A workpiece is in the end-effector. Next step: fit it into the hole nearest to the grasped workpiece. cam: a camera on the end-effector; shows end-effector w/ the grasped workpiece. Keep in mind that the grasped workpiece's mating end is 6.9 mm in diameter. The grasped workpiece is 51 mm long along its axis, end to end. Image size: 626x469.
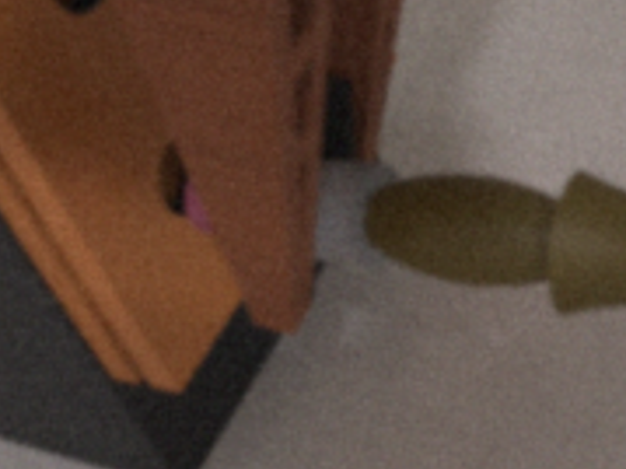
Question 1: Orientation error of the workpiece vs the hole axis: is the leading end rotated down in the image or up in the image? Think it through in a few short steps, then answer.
Leading end at [205, 195]
30 mm back along its center line: [498, 233]
If it were straight, that would be at [494, 219]
The difference has a component of 13.5 px down in the image
At about 12.19 px/mm, that's 13.5 / 12.19 = 1.1 mm
Its rear end leans asin(1.1 / 30) = 2° that way, so its leading end points up in the image
=> Up

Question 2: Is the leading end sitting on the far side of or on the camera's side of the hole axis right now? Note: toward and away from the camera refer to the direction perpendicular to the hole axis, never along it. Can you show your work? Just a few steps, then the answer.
Leading end at [205, 195], hole at [185, 175]
Gap along the axis ≈ 5.8 mm
Pushed straight in, it lands at [160, 191]
Its miss has a component of 24.2 px towards the camera
Scale that way ≈ 6.48 px/mm
Offset = 24.2 / 6.48 = 3.7 mm
=> Camera's side

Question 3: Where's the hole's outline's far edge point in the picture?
[209, 177]

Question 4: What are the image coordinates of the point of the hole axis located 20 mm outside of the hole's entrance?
[355, 187]

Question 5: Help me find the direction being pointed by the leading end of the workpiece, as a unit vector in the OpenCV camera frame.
[-0.88, -0.12, 0.46]

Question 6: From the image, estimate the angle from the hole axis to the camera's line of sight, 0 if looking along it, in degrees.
50
